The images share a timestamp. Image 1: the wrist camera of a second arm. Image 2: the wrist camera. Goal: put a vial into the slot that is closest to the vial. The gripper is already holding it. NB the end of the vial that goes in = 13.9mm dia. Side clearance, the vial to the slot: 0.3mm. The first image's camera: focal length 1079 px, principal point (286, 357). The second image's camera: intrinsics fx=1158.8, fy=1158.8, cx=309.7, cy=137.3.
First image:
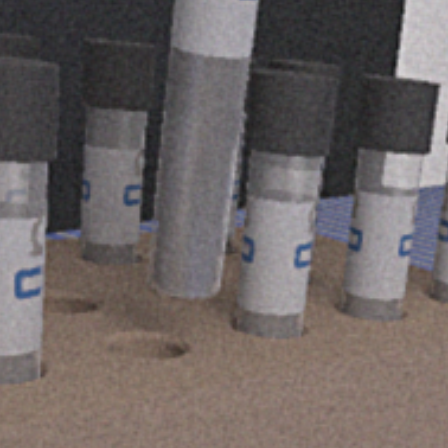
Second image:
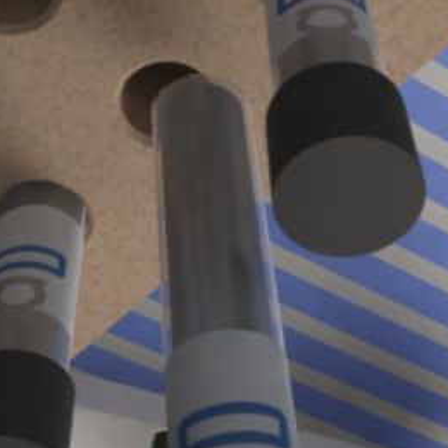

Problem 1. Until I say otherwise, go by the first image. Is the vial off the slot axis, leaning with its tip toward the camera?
No
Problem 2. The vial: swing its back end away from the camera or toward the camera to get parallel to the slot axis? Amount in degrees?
Away, 7.1°
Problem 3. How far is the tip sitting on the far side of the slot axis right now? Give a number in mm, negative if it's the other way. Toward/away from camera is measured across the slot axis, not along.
+5.4
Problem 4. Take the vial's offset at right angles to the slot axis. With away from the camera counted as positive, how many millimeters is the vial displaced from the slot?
5.4 mm
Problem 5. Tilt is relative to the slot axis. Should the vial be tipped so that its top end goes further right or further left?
left
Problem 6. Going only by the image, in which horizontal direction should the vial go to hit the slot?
Leftward
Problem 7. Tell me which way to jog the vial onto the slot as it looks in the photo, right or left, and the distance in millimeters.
Left, 6.1 millimeters
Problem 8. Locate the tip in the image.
(183, 288)
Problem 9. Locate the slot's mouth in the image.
(146, 344)
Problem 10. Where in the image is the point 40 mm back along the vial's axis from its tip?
(207, 78)
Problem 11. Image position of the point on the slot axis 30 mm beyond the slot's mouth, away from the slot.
(157, 187)
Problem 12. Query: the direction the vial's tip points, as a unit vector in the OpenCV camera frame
[-0.15, 0.89, 0.42]
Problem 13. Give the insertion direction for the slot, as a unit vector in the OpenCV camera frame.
[-0.10, 0.94, 0.31]
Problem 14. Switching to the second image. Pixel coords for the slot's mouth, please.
(167, 105)
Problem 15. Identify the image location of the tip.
(200, 107)
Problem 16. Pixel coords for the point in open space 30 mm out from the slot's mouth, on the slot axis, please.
(163, 234)
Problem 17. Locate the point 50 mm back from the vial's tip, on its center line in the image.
(229, 403)
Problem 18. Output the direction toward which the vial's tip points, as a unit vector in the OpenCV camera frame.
[-0.13, -0.67, 0.73]
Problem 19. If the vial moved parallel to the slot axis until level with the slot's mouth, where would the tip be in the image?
(200, 69)
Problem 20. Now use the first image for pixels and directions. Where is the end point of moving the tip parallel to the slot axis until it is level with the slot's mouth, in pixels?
(179, 338)
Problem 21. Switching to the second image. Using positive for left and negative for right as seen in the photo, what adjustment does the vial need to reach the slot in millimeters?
+4.8 mm
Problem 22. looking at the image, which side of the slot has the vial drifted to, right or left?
right
